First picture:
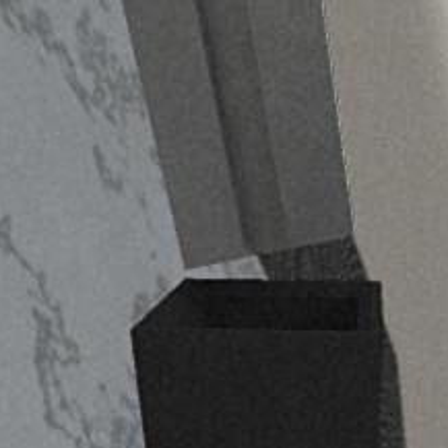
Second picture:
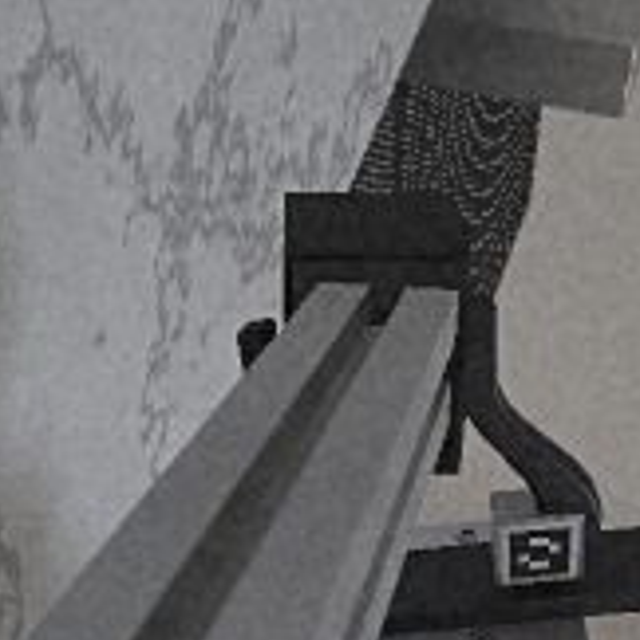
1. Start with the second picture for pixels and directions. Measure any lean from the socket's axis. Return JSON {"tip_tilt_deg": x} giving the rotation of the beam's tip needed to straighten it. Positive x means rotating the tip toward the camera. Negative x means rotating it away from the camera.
{"tip_tilt_deg": 9}
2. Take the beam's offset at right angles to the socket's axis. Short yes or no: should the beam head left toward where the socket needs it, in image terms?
Yes
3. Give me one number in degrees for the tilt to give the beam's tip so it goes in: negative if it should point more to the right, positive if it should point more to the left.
+10°
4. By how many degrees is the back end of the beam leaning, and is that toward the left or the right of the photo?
10°, toward the left.
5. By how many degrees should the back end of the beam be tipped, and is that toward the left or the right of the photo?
10°, toward the right.
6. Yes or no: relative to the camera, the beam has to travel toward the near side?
No
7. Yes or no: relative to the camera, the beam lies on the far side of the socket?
No
